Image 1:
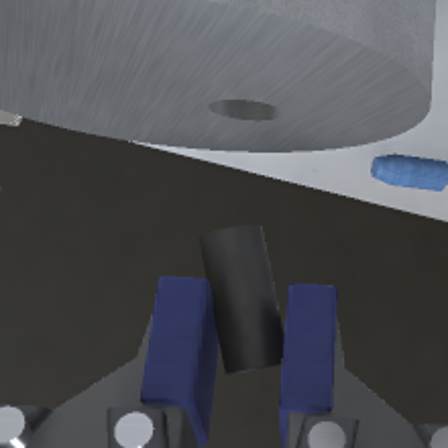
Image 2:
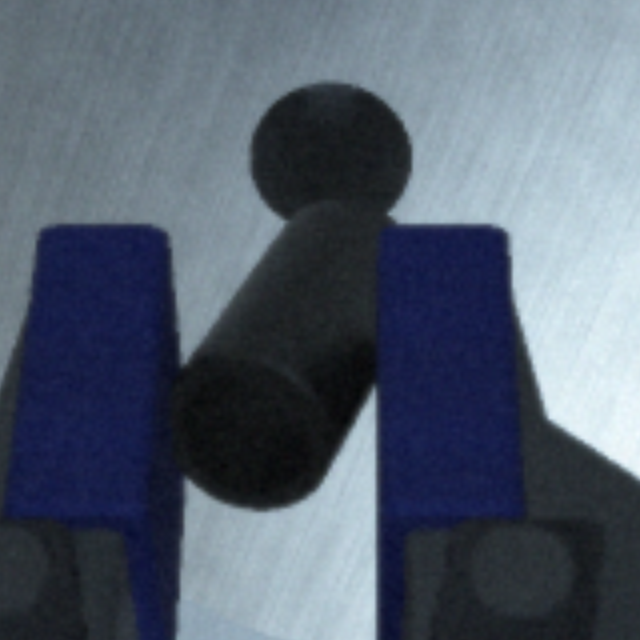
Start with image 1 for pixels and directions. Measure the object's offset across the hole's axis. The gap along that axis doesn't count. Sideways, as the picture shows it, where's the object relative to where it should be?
Too far left
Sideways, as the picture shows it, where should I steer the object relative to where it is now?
Further right
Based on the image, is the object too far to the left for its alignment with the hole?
Yes
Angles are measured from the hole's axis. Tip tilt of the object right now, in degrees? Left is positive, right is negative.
+15°
